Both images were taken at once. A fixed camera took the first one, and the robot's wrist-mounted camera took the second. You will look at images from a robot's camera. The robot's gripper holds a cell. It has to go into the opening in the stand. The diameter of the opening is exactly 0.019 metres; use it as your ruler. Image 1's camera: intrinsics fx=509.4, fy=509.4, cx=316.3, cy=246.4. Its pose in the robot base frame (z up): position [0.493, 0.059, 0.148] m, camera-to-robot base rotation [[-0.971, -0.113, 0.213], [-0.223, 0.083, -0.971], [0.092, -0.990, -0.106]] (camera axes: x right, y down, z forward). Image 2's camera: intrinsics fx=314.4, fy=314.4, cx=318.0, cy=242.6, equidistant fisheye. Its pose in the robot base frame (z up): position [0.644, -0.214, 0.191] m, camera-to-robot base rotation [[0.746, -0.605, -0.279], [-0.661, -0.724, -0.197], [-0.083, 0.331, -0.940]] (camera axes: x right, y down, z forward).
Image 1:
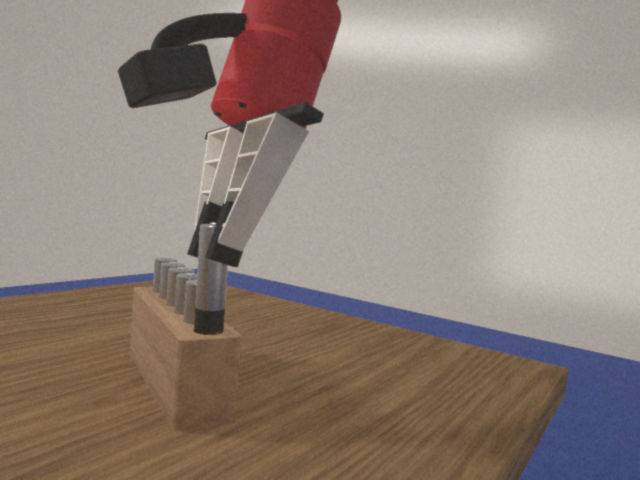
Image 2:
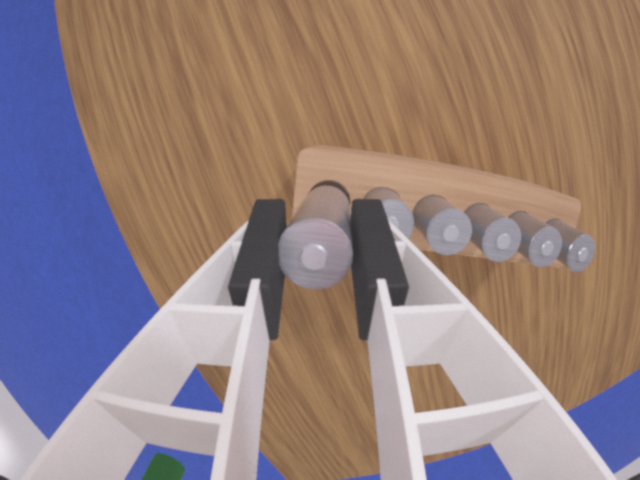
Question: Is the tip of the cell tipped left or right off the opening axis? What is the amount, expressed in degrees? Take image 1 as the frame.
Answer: 0°
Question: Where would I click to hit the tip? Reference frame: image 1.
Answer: x=208, y=328
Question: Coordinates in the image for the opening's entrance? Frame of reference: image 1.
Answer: x=208, y=330
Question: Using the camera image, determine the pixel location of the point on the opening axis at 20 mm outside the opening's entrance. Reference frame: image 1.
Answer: x=210, y=299
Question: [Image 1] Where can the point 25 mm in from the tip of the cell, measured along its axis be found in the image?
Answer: x=211, y=289
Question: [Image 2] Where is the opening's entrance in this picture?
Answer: x=328, y=201
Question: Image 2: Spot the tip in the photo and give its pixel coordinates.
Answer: x=328, y=201
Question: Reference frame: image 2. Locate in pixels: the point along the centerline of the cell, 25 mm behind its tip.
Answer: x=324, y=215
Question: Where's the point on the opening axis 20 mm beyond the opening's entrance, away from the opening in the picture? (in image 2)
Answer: x=326, y=211
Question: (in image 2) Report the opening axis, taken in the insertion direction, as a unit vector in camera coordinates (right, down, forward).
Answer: [0.08, -0.33, 0.94]
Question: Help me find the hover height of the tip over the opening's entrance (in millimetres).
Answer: 1.3 mm
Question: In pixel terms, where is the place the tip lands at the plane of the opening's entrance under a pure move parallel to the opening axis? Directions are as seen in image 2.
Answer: x=328, y=201
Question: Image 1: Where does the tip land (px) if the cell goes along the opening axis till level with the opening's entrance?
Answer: x=208, y=330
